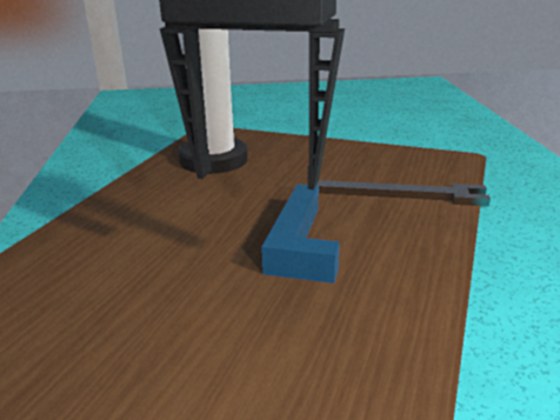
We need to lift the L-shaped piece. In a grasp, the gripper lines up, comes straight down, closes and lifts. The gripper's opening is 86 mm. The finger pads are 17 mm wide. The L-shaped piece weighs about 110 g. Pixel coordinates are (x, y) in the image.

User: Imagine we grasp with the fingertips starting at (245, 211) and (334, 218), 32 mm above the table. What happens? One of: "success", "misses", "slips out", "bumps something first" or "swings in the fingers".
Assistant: misses
